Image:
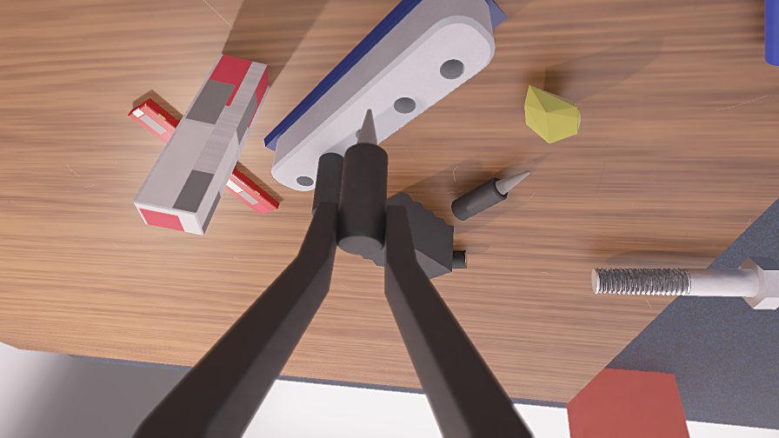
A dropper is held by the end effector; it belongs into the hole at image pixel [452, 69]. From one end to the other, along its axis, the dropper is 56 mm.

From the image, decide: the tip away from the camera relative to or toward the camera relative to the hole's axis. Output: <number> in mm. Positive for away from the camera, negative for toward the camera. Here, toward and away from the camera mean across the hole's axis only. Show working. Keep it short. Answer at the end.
Tip at (369,110), hole at (452,69)
Gap along the axis ≈ 27.1 mm
Pushed straight in, it lands at (372,61)
Its miss has a component of 10.8 px toward the camera
Scale that way ≈ 2.0 px/mm
Offset = 10.8 / 2.0 = 5.4 mm
Final answer: -5.4
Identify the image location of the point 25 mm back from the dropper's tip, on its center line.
(365,164)
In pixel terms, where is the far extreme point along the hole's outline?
(451,79)
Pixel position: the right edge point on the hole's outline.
(464,69)
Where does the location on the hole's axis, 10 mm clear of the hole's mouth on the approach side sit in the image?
(453,86)
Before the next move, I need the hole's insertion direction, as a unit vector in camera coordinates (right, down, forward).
[0.02, -0.87, 0.49]
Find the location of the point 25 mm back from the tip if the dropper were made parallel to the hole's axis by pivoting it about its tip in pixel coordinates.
(366,164)
